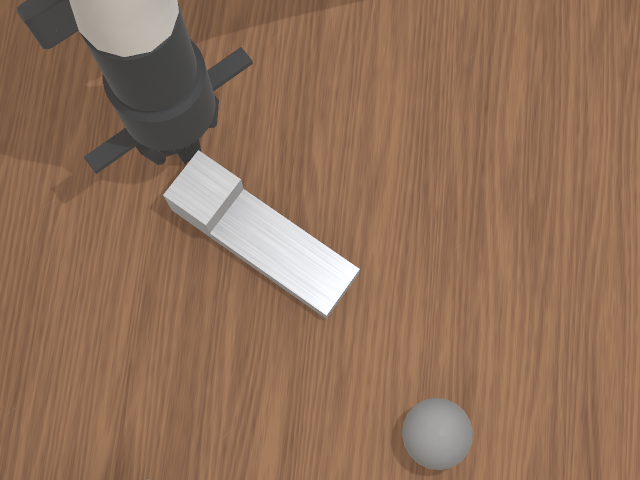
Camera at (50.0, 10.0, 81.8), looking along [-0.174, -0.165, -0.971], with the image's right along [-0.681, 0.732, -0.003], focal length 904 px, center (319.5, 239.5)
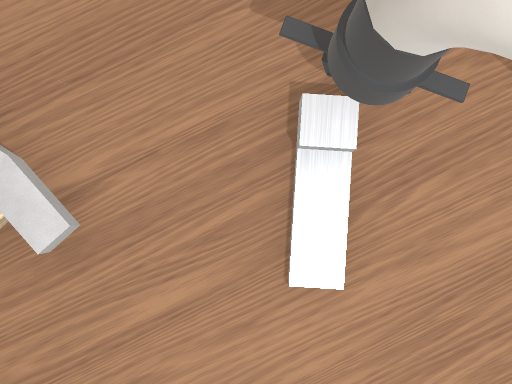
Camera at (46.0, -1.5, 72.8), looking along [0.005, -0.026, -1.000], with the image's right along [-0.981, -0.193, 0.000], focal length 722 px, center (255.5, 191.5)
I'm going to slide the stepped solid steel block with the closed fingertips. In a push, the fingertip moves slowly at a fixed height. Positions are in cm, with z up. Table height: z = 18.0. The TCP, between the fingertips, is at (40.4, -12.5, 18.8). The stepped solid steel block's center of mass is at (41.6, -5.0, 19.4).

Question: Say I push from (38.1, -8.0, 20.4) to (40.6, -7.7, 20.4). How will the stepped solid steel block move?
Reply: It slides, and turns counterclockwise by about 10° (seen from above).
